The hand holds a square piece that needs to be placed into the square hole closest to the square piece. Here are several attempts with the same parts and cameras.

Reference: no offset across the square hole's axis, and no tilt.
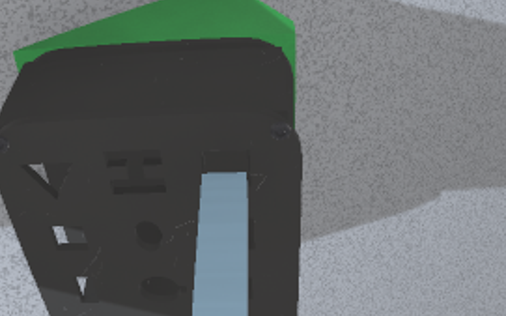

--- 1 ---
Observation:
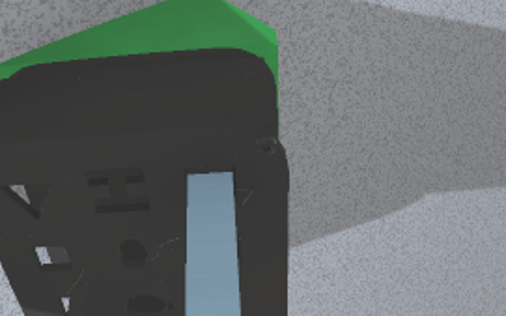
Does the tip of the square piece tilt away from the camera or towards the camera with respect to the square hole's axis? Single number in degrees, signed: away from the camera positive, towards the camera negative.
0
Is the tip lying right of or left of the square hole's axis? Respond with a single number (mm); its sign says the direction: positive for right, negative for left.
+0.1
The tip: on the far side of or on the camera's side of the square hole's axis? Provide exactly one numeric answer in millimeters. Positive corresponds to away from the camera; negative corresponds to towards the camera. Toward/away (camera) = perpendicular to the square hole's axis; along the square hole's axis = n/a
0.0
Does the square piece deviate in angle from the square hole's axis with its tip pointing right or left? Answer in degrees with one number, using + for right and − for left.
0
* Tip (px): [211, 189]
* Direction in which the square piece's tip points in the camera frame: [-0.03, -0.70, 0.71]

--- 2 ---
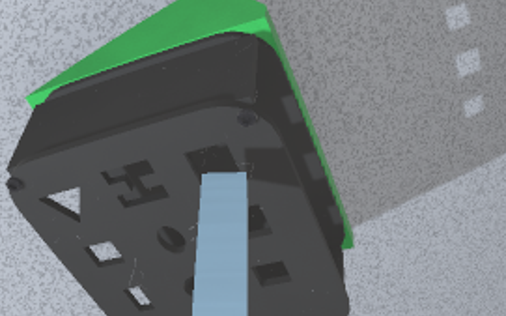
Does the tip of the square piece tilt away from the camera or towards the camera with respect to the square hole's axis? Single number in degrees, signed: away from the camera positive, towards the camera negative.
+2
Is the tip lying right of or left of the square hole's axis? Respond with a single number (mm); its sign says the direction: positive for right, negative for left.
+3.7
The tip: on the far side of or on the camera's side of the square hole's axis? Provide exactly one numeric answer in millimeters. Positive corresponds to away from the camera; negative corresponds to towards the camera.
-3.5
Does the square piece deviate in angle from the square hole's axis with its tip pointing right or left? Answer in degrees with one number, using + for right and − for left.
-3
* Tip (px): [225, 189]
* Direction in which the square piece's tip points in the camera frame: [0.02, -0.71, 0.71]

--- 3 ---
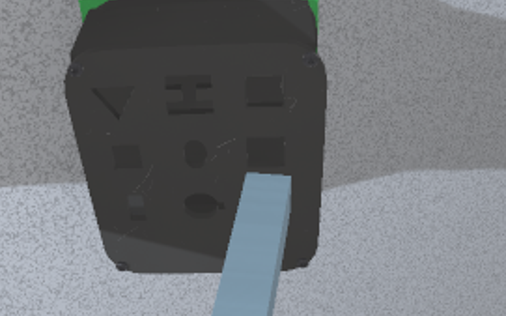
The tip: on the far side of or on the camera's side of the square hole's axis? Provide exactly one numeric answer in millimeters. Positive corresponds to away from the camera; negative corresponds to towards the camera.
-4.9
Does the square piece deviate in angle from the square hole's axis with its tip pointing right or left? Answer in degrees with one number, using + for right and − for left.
+9
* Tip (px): [269, 190]
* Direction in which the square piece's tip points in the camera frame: [0.18, -0.70, 0.69]

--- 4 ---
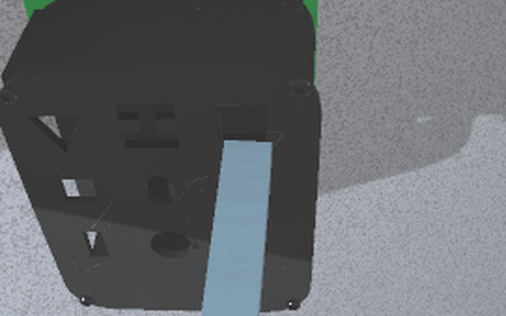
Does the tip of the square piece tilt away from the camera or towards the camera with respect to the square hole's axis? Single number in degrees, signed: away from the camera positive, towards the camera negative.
-6
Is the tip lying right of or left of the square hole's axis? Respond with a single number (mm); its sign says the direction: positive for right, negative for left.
+1.9
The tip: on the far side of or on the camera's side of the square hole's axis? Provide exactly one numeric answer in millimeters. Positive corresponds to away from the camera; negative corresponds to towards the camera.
-0.1
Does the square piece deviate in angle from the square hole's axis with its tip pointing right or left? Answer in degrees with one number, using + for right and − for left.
+2
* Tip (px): [248, 156]
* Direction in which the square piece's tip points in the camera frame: [0.10, -0.83, 0.55]
